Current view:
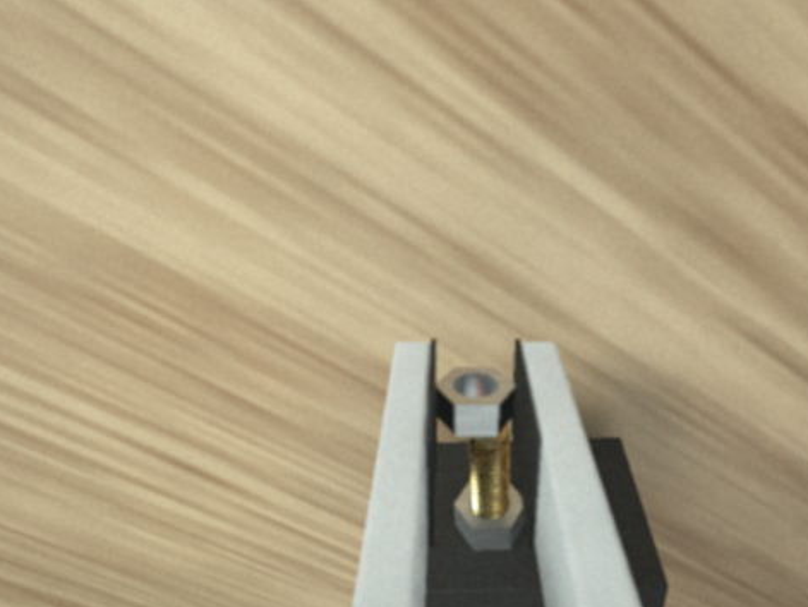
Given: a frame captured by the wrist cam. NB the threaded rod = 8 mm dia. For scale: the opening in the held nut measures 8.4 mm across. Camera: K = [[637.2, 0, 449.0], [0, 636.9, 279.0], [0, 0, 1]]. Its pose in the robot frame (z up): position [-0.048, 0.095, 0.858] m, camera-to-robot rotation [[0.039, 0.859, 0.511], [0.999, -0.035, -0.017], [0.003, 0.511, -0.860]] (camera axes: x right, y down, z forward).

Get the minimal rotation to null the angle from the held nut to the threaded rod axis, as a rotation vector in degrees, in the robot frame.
[0, 8, 2]
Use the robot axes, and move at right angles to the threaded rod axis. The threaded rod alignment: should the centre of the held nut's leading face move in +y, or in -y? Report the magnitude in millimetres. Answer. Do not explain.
+y, 2.7 mm
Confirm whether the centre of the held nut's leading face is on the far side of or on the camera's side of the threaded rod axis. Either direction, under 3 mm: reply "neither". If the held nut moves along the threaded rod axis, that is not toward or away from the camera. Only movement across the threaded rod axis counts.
neither
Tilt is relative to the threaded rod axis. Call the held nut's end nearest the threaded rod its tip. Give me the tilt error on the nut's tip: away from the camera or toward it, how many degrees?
Toward the camera, 8°
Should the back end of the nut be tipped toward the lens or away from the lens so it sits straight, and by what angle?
Toward the lens, 8°
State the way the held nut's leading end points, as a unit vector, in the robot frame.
[0.99, -0.04, 0.14]
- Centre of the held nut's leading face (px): x=474, y=416
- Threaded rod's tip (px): x=489, y=431
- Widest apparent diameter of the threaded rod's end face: 40 px
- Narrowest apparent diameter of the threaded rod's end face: 28 px
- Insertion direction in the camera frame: [0.04, 0.86, 0.51]
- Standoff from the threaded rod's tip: 5.3 mm
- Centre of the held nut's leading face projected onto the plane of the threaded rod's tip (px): x=475, y=437
